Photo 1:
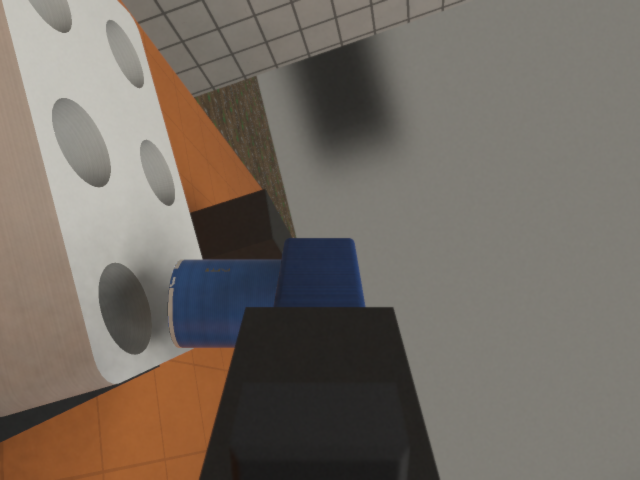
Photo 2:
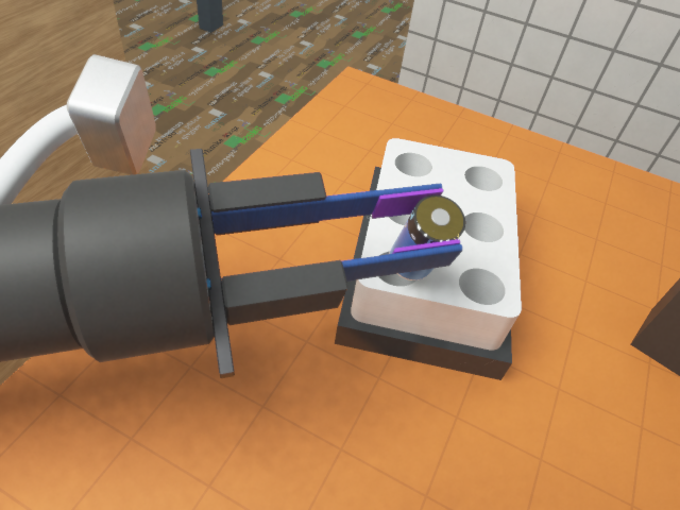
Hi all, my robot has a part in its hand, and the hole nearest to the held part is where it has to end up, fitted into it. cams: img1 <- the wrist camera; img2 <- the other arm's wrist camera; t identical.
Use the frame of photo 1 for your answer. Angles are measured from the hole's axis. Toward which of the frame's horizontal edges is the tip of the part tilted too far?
Toward the top edge
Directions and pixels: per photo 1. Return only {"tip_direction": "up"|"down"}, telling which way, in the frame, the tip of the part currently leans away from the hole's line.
{"tip_direction": "up"}
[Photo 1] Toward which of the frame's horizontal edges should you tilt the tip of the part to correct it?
Toward the bottom edge
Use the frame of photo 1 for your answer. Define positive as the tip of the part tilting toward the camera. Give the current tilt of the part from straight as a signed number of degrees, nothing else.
6
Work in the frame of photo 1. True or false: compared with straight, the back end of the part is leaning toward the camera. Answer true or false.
false
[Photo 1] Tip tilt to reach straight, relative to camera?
6° away from the camera.
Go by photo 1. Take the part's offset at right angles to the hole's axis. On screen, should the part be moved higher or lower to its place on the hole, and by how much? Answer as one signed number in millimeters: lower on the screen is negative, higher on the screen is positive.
+3.1 mm
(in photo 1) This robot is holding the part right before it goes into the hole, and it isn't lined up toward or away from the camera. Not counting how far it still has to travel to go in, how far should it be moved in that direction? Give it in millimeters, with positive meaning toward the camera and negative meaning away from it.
+6.2 mm
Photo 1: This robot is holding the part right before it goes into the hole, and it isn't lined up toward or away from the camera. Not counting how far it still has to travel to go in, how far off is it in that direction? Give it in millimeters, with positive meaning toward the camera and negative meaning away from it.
-6.2 mm
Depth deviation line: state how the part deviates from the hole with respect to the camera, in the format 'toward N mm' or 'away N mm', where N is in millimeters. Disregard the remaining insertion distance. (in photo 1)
away 6.2 mm
